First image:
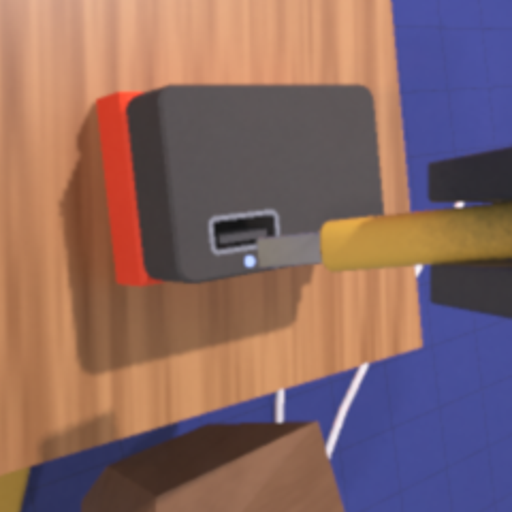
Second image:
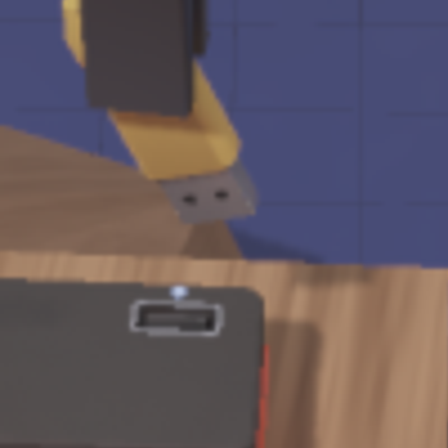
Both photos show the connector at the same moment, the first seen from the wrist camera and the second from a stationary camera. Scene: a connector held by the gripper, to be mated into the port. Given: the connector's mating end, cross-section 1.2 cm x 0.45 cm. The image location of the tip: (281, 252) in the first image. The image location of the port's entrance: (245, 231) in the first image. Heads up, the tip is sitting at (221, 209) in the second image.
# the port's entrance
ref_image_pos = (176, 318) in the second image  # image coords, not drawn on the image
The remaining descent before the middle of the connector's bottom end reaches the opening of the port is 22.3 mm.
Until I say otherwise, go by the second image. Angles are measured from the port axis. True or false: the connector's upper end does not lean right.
true
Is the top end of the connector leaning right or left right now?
Left
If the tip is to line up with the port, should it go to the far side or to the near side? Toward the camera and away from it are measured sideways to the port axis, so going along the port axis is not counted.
near side
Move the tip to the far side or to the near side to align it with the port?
near side
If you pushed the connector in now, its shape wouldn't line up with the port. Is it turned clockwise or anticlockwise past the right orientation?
It's turned clockwise past it.
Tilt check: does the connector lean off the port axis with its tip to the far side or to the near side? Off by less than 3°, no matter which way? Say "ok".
ok
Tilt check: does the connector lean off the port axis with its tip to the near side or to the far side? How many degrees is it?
1.0° to the far side
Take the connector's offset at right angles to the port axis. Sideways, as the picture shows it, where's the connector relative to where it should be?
Too far right
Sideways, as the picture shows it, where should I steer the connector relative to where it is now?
Further left
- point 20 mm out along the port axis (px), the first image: (309, 231)
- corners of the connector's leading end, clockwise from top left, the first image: (255, 238), (303, 237), (305, 264), (258, 268)
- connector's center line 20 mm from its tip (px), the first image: (395, 241)
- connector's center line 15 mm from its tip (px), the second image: (185, 146)
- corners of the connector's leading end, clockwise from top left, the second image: (187, 204), (259, 193), (255, 215), (183, 226)
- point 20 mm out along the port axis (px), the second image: (174, 229)
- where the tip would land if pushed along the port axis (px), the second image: (222, 309)
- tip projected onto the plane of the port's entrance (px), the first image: (211, 250)
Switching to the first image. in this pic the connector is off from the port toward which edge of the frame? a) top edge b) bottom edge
b
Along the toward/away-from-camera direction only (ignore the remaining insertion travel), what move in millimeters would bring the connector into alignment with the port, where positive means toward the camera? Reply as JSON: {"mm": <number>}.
{"mm": -6.7}
